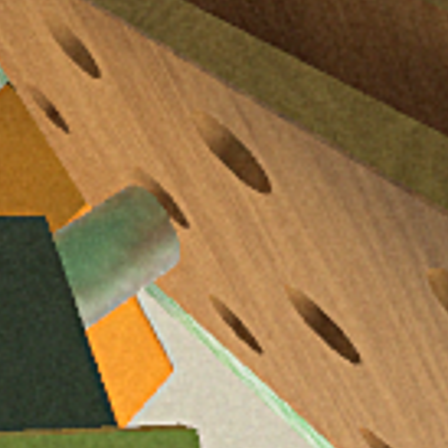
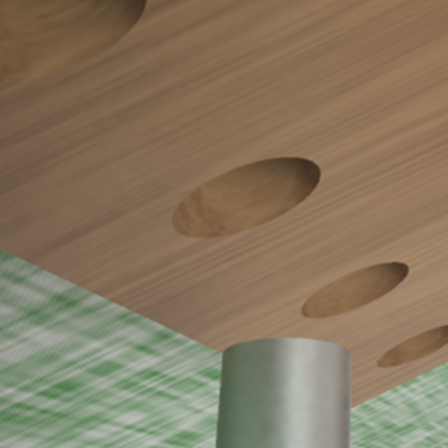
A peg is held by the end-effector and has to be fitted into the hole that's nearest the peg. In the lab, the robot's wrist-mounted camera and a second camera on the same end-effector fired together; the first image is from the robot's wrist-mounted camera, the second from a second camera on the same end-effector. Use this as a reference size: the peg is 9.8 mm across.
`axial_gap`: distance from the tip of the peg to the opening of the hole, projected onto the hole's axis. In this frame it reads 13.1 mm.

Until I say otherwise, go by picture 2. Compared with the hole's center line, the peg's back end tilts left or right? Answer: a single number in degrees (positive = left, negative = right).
21

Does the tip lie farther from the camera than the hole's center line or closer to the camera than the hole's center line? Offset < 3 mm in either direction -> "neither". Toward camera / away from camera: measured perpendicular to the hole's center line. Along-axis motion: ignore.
neither
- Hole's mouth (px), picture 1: (229, 151)
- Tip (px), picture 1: (150, 225)
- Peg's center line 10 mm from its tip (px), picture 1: (82, 271)
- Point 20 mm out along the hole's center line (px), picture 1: (110, 277)
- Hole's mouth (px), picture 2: (248, 198)
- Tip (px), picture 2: (287, 355)
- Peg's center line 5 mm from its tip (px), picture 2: (284, 425)
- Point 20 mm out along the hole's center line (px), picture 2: (330, 439)
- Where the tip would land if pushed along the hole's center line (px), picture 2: (236, 204)
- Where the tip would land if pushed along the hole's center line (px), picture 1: (226, 145)

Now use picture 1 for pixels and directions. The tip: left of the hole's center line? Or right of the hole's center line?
Left

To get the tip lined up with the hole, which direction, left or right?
Right
